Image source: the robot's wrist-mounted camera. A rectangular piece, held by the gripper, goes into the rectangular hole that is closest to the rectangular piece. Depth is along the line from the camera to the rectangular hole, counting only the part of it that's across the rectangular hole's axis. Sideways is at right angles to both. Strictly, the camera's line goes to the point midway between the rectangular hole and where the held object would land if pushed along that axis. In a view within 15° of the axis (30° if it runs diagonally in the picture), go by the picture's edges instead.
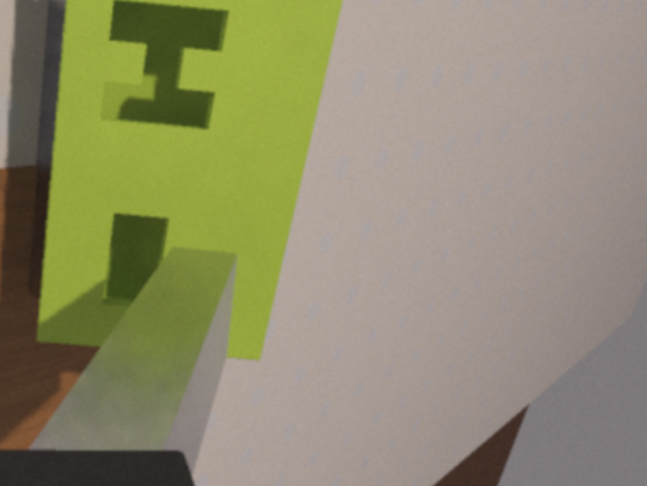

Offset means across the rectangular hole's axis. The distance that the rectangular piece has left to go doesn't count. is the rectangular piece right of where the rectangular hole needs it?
yes

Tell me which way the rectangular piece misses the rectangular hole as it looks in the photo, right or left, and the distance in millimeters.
Right, 10 millimeters

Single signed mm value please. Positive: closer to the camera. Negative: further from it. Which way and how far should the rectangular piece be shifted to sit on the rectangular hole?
5

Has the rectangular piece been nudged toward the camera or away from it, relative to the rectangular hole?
Away from it

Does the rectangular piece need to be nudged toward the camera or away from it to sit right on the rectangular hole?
Toward it

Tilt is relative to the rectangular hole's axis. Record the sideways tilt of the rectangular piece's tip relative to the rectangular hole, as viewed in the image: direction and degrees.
Right, 19°

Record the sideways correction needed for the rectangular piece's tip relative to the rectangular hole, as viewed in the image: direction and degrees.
Left, 19°

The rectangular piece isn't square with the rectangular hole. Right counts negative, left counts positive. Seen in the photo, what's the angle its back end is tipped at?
19°

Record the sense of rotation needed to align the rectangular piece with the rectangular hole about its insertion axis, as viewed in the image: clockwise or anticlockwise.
clockwise

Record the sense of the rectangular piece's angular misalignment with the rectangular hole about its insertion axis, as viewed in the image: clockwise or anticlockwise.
anticlockwise
